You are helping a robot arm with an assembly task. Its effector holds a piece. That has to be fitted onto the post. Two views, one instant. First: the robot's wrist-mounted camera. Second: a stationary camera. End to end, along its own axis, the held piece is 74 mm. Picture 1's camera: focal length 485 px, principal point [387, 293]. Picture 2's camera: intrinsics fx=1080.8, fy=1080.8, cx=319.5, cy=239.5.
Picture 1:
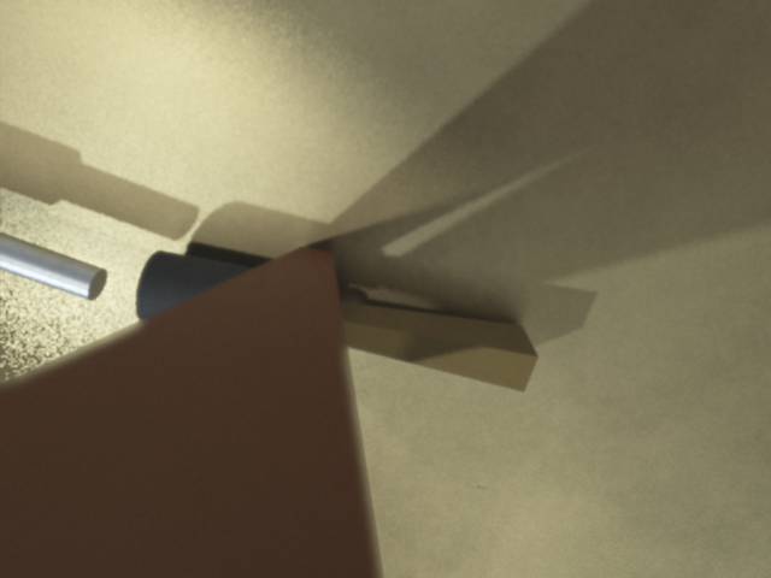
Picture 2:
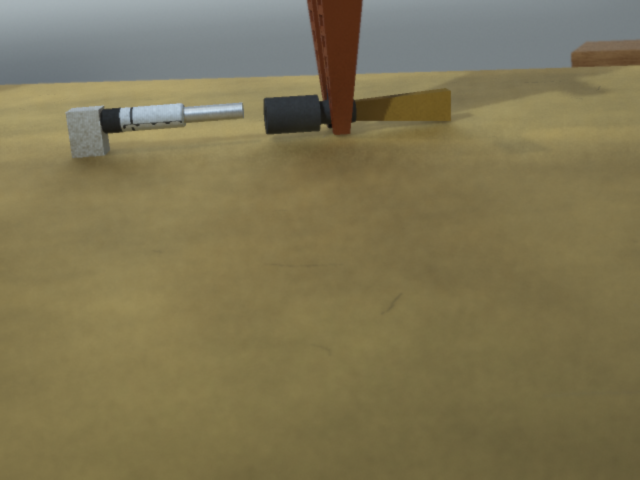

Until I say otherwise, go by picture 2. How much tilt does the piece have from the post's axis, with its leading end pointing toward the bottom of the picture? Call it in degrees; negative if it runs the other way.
-1

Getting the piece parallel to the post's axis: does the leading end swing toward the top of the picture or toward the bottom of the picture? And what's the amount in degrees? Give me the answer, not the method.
1 degree down

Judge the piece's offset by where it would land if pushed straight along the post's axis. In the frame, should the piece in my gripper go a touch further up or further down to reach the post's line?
up

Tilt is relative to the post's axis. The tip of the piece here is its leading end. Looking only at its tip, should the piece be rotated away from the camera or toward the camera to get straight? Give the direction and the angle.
Away from the camera, 9°

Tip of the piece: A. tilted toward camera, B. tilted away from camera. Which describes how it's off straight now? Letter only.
A

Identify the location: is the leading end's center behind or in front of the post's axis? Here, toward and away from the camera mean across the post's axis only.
behind

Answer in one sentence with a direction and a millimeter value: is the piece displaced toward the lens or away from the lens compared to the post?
It is displaced 1.9 mm away from the lens.

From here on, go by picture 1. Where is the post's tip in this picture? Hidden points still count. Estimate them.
[97, 284]

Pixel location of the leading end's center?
[152, 287]

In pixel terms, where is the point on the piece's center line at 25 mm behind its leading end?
[284, 312]

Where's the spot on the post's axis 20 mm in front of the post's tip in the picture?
[205, 322]

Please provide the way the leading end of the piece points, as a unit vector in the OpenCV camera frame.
[-0.98, -0.19, -0.09]

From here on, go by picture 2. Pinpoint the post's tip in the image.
[243, 110]

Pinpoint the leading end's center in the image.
[265, 116]

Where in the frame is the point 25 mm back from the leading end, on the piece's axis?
[328, 112]

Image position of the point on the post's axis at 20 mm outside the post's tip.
[294, 106]

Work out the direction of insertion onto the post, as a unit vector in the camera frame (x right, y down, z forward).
[-1.00, 0.07, 0.04]

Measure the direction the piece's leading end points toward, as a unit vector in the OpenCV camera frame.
[-0.99, 0.08, -0.12]

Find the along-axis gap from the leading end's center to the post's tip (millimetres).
8.3

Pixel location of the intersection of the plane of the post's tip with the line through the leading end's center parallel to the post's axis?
[244, 117]

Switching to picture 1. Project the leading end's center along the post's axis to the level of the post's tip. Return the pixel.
[108, 271]

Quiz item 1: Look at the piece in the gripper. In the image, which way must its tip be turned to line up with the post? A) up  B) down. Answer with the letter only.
A

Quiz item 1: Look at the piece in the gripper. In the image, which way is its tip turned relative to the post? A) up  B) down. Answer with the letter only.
B

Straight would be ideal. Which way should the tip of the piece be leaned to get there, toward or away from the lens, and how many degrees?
Toward the lens, 3°

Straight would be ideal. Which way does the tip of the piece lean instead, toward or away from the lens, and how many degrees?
Away from the lens, 3°
